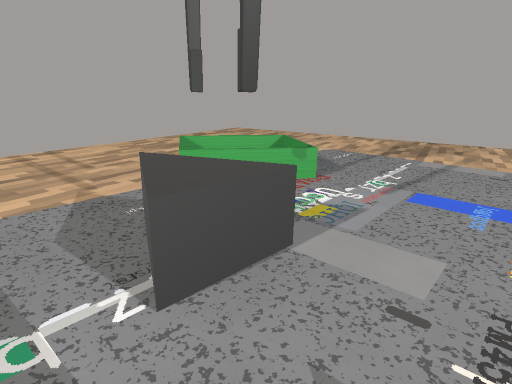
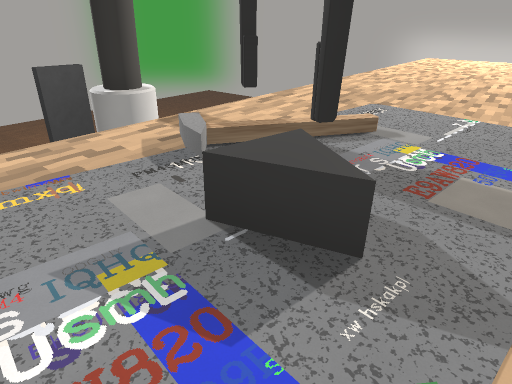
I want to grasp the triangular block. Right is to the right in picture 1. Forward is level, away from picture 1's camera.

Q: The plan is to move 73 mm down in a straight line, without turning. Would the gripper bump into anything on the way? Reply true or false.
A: true
